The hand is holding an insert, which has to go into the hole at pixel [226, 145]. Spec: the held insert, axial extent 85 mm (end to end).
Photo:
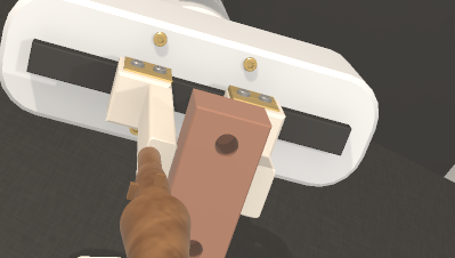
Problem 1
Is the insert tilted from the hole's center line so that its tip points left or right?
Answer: left
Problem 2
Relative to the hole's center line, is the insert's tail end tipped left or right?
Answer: right
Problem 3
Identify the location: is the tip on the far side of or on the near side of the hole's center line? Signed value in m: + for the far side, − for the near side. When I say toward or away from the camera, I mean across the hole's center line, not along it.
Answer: -0.008
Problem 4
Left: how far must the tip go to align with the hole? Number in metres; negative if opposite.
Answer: -0.020
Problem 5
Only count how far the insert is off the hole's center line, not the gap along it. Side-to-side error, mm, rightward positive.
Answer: -20 mm
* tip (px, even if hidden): [148, 155]
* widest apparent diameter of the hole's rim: 24 px
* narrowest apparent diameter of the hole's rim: 22 px
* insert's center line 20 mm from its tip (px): [152, 189]
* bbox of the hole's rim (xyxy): [214, 134, 238, 156]
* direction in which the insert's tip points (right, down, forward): [-0.05, -0.49, 0.87]
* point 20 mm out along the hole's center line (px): [233, 174]
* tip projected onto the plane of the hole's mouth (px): [148, 127]
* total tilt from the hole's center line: 2 deg
